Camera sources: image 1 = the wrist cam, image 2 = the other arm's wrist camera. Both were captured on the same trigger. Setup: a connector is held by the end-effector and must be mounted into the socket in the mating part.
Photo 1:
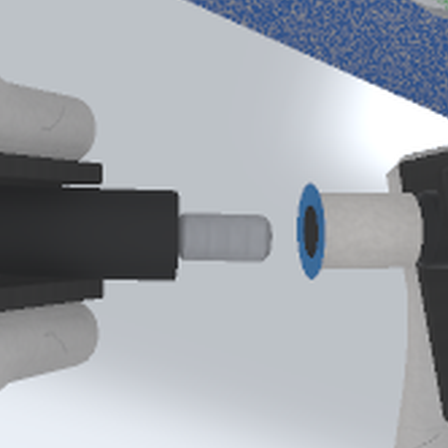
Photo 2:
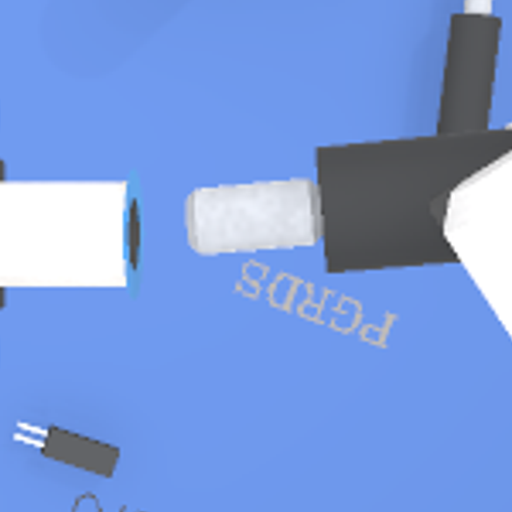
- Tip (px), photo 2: (188, 222)
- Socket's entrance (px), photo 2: (133, 234)
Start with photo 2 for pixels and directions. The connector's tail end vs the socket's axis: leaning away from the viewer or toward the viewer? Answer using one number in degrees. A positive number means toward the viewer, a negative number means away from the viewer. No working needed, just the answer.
-2.1
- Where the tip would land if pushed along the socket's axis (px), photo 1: (308, 238)
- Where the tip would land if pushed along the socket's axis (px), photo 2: (132, 223)
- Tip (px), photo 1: (269, 239)
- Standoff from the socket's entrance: 4.8 mm
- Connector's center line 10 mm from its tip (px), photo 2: (308, 211)
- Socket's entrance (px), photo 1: (310, 231)
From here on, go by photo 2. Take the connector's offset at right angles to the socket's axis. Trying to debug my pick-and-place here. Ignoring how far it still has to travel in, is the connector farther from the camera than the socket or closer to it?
Closer
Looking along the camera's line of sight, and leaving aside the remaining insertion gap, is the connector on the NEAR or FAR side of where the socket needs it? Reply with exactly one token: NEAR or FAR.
NEAR
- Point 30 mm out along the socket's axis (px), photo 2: (499, 234)
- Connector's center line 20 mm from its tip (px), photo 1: (97, 233)
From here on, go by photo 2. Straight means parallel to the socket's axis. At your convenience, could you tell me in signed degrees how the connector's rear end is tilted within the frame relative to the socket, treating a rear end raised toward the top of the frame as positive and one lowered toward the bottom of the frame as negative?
+5.3°
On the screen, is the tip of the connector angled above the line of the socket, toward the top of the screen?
No
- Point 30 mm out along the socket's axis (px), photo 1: (53, 234)
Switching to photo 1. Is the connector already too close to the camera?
No
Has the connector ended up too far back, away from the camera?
Yes
